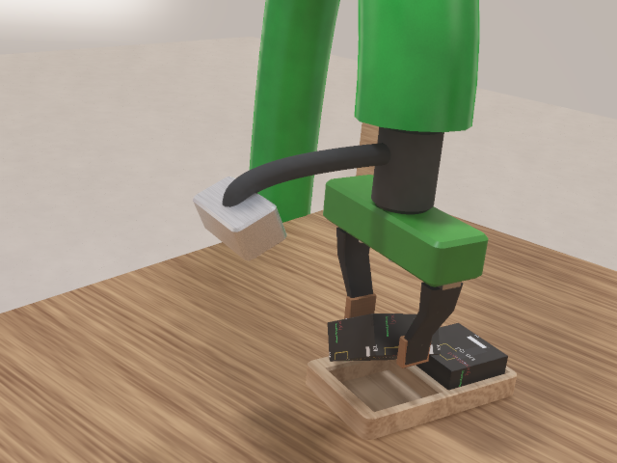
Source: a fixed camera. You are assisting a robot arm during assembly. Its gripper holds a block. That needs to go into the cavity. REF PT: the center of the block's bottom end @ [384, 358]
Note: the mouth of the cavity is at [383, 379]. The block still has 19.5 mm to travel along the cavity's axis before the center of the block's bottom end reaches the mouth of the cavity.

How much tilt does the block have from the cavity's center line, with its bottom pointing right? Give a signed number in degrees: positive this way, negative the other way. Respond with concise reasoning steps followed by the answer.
Bottom at [384, 358]
20 mm back along its center line: [382, 329]
If it were straight, that would be at [387, 332]
The difference has a component of 6.0 px left
At about 1.44 px/mm, that's 6.0 / 1.44 = 4.2 mm
Its rear end leans asin(4.2 / 20) = 12° that way, so its bottom points right
Answer: 12

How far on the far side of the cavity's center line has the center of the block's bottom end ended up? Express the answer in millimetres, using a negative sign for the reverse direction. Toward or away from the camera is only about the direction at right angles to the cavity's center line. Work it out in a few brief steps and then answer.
Bottom at [384, 358], cavity at [383, 379]
Gap along the axis ≈ 19.5 mm
Pushed straight in, it lands at [380, 381]
Its miss has a component of 2.6 px to the near side
Scale that way ≈ 0.73 px/mm
Offset = 2.6 / 0.73 = 3.6 mm
Answer: -3.6

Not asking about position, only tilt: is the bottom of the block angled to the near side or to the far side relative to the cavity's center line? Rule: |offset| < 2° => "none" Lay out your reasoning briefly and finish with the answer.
If it were straight, the block would be seen about 61° from end-on
It's seen about 93° from end-on
Its rear end leans 93 - 61 = 32° to the far side, so its bottom points to the near side
Answer: near side

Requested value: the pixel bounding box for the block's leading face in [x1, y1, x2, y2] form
[329, 354, 440, 361]

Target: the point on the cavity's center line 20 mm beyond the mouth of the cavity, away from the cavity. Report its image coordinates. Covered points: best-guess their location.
[386, 355]

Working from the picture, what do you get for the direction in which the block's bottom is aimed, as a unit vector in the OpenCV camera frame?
[0.05, 0.98, -0.20]
